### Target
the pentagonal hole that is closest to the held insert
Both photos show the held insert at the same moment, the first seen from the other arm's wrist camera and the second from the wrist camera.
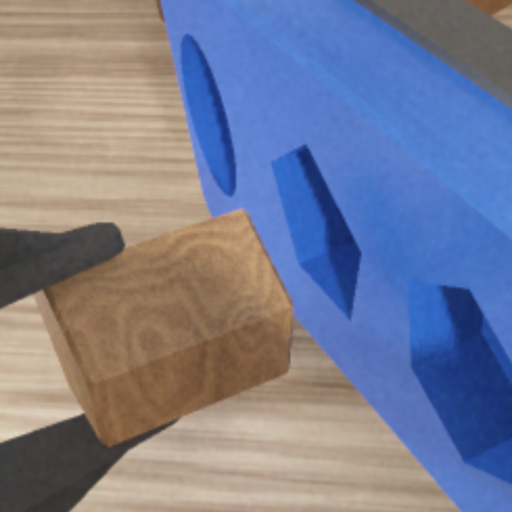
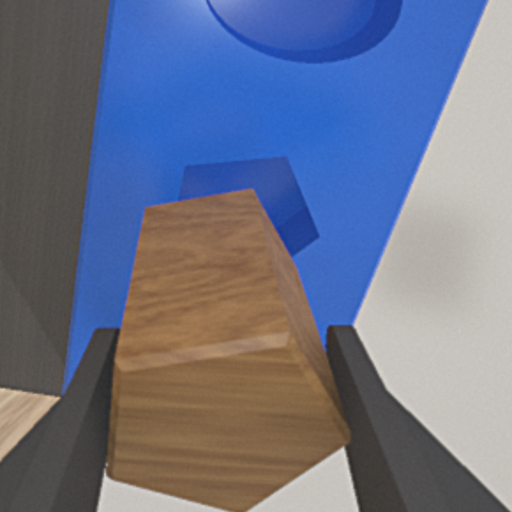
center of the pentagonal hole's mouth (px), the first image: (316, 230)
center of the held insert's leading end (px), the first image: (259, 287)
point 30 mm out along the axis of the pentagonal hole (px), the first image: (198, 277)
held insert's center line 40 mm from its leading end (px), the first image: (93, 348)
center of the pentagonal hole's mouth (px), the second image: (241, 221)
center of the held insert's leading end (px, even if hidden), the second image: (211, 256)
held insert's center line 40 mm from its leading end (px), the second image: (220, 400)
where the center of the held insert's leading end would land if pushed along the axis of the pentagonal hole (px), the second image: (212, 221)
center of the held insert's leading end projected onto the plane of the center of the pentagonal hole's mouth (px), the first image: (322, 260)
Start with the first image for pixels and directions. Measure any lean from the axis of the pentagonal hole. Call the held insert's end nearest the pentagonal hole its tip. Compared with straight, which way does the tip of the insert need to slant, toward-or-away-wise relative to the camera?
Toward the camera
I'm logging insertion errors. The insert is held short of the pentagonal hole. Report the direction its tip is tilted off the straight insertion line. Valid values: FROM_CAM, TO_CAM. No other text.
FROM_CAM
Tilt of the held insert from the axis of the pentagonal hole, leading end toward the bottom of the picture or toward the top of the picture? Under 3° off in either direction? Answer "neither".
neither
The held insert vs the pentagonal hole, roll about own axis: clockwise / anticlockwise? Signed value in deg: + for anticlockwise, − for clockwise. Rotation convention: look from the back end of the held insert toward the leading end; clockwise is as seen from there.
4
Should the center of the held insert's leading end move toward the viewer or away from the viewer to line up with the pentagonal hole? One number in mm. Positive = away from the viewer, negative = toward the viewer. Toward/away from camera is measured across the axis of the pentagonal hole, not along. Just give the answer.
-3.8
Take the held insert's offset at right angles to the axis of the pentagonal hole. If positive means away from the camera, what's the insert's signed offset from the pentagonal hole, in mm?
+3.8 mm
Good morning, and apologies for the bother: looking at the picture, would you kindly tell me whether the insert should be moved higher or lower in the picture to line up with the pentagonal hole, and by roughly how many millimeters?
Higher, by 7.1 mm
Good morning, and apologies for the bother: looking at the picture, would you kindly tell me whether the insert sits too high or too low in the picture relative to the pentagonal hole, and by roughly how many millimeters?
Too low, by 7.1 mm
